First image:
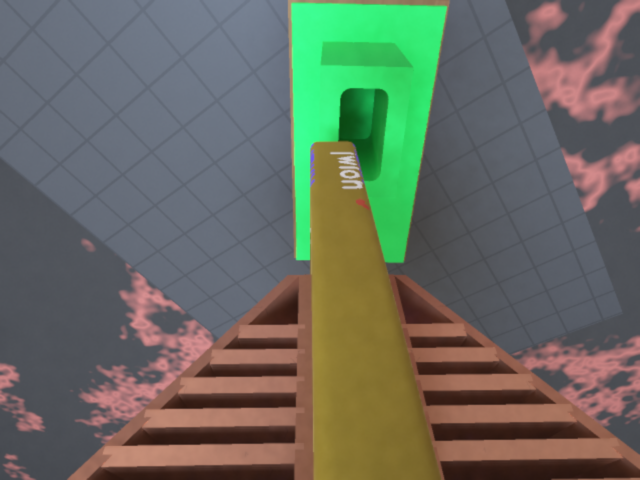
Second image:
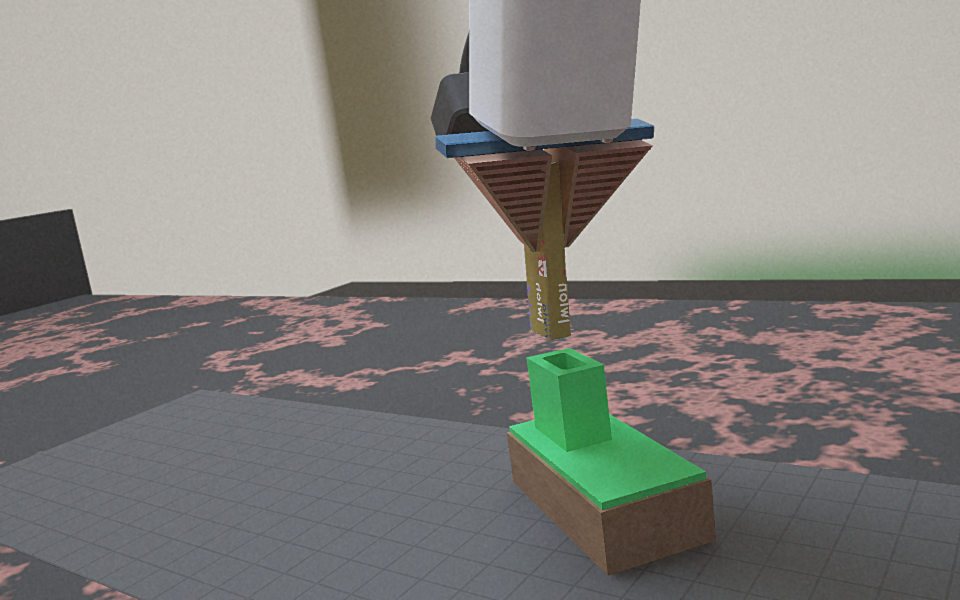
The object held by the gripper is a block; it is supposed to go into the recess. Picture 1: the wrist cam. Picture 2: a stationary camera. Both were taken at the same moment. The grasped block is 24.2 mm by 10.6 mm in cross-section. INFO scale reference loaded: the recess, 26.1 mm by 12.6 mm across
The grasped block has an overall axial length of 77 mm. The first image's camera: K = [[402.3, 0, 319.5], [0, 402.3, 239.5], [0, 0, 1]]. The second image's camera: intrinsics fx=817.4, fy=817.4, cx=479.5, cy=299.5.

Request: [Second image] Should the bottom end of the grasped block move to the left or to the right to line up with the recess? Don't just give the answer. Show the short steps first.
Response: Leading end at [550, 333], recess at [563, 361]
Gap along the axis ≈ 16.7 mm
Pushed straight in, it lands at [554, 368]
Its miss has a component of 10.3 px to the left
Scale that way ≈ 2.16 px/mm
Offset = 10.3 / 2.16 = 4.8 mm
Answer: right
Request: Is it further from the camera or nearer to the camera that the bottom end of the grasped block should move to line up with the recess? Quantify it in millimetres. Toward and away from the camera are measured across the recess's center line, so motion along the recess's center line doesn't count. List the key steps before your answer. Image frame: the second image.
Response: The second image: leading end at [550, 333], recess at [563, 361]
The first image: leading end at [331, 187], recess at [361, 137]
Let g be the gap along the axis, d the offset away from the second image's camera, and s the offset to the right in the second image
s ≈ -4.8 mm
In the second image it looks 13.2 mm out along the axis: 0.96 g + 0.29 d = 13.2
In the first image it looks 10.4 mm out along the axis: 0.36 g - 0.75 d + 0.55 s = 10.4
Solving: g = 16.6 mm, d = -9.4 mm
Answer: further, 9.4 mm
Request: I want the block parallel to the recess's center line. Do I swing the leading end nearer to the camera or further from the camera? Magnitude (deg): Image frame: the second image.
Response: further, 1°
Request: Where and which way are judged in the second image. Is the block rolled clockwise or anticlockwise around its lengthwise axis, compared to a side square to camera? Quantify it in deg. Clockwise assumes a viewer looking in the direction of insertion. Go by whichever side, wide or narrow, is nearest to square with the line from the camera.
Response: anticlockwise, 23°
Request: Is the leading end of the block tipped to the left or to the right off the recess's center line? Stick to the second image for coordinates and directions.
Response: left
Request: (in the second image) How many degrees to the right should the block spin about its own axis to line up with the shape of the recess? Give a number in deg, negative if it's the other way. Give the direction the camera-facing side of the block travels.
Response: 0
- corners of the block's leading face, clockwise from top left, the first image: [311, 142], [353, 142], [348, 226], [311, 226]
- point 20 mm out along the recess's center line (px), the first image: [366, 168]
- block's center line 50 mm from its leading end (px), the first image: [347, 343]
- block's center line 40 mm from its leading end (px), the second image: [543, 246]
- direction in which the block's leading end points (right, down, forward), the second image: [0.09, 0.98, 0.19]
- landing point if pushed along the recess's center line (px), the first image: [331, 160]
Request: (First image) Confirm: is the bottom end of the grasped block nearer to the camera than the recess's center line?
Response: no
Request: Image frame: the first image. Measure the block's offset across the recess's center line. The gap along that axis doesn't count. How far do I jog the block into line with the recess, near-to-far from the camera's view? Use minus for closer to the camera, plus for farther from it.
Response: -5.7 mm
